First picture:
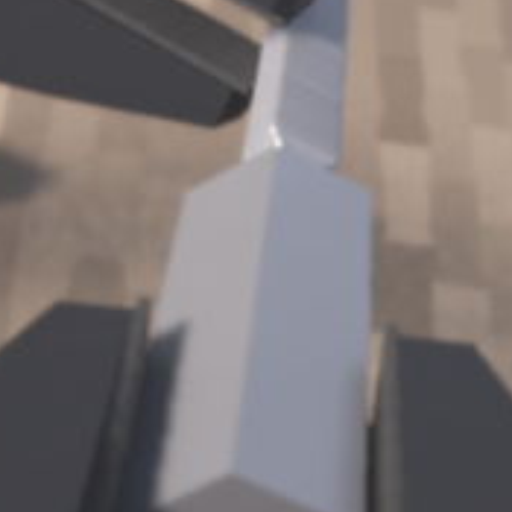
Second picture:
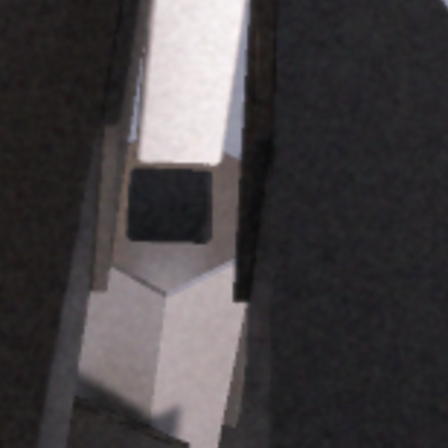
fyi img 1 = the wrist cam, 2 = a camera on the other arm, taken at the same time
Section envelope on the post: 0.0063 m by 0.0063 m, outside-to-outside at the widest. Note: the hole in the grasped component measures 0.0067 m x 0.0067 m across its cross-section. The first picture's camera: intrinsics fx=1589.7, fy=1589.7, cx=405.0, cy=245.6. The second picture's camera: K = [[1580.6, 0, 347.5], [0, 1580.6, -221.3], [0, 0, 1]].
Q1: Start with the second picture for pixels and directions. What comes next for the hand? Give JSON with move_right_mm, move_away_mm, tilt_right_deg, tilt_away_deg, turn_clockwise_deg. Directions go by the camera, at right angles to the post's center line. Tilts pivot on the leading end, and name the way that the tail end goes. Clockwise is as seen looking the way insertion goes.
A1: {"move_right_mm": 0.0, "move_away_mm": 0.0, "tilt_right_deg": 0, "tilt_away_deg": 0, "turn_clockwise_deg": 0}
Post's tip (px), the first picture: (287, 180)
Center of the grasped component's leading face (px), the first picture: (280, 237)
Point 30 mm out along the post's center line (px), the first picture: (261, 391)
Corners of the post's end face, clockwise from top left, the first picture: (274, 140), (331, 169), (300, 218), (244, 190)
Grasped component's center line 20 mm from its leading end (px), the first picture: (262, 387)
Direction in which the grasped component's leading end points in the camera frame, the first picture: [-0.01, -0.49, 0.87]
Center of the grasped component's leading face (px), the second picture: (170, 205)
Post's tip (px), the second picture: (178, 136)
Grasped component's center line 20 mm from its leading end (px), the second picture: (154, 329)
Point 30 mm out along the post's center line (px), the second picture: (154, 332)
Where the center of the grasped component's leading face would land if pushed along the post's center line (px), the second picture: (178, 136)
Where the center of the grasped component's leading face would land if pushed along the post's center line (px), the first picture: (287, 180)
